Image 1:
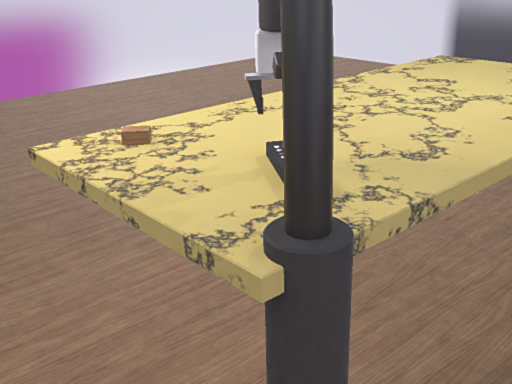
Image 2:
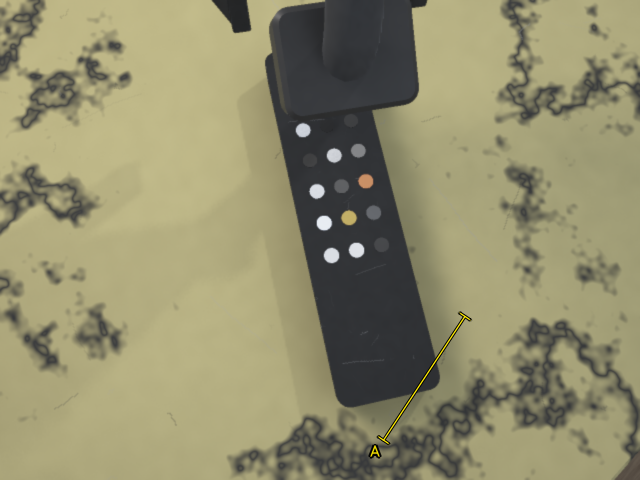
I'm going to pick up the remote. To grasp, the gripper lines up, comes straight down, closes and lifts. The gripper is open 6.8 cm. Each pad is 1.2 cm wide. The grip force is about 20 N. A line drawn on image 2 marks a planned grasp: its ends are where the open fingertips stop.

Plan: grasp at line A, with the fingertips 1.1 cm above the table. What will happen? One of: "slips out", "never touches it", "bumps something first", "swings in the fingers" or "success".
slips out
